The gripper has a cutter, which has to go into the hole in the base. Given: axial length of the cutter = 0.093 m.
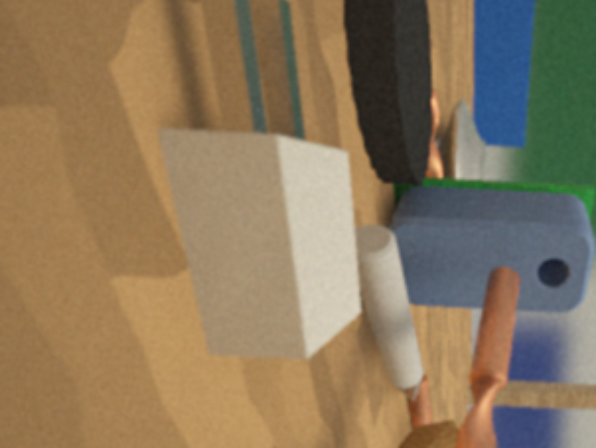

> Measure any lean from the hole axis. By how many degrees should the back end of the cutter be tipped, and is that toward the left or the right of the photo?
6°, toward the right.

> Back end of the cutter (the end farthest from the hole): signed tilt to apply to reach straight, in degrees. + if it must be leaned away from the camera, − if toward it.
-9°

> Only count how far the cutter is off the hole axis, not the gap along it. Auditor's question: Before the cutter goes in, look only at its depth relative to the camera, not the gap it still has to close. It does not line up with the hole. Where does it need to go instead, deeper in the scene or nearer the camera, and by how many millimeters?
Deeper in the scene, 4.2 mm

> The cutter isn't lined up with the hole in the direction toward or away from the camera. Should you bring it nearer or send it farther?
Farther

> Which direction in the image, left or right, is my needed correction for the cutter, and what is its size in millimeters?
Right, 15.5 mm
